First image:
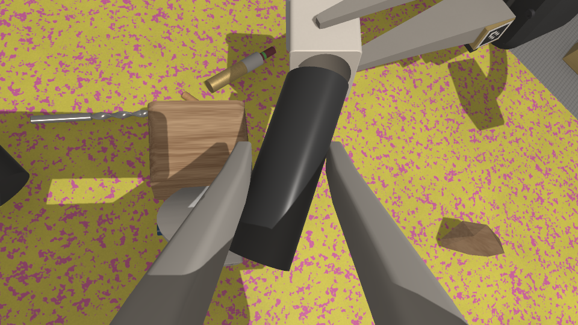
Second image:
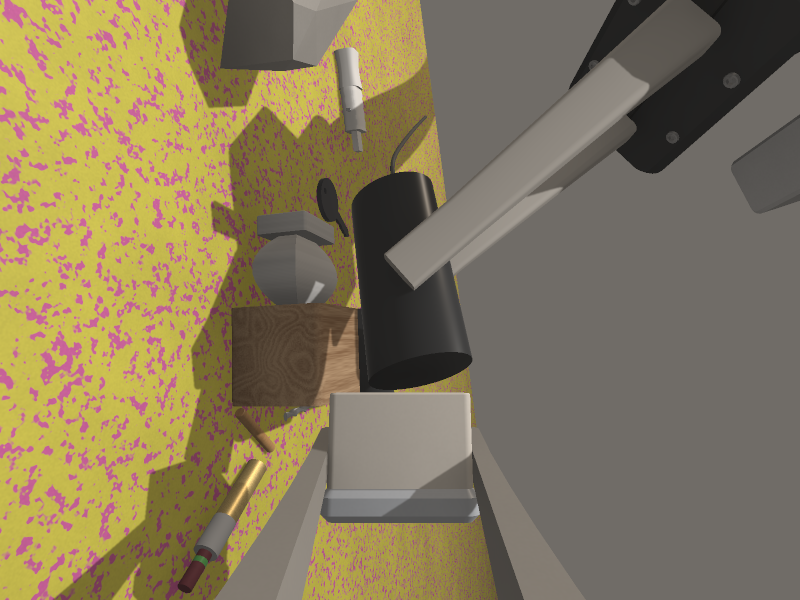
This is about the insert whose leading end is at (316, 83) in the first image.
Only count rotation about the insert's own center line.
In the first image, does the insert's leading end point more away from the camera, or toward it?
away
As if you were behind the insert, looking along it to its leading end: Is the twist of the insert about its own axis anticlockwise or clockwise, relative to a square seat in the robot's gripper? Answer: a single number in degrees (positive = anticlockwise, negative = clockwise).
-25
